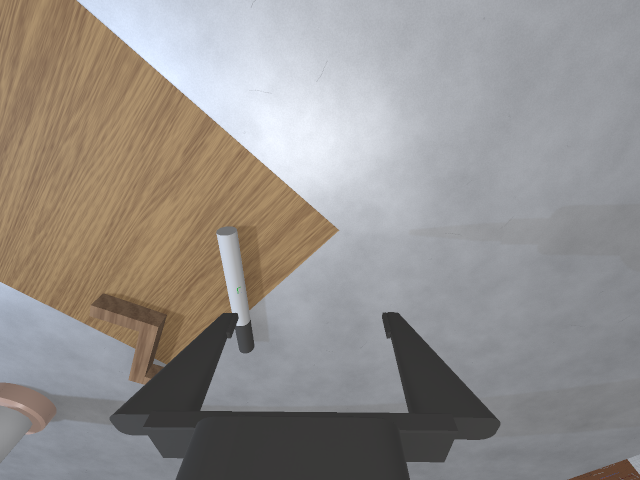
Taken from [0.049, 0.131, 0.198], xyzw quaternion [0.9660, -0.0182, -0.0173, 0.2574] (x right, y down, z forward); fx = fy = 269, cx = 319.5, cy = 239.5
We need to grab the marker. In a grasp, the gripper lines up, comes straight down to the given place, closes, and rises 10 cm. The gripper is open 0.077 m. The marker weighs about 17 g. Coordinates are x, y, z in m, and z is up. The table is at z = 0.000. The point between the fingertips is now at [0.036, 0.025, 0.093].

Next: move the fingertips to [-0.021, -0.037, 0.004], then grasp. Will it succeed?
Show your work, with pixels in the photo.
Open fingertips: [218, 293] and [299, 293]
Their height above the table: 0.004 m
Way in: clear.
The fingers overlap it by 0.012 m from their tips.
Width at the pads: 0.015 m
Once gripped, the pads press on it head-on.
Weight: about 17 g
Center of mass: [238, 297], 0.001 m horizontally from the middle of where it's gripped
The pads can hold that.
Answer: Yes.
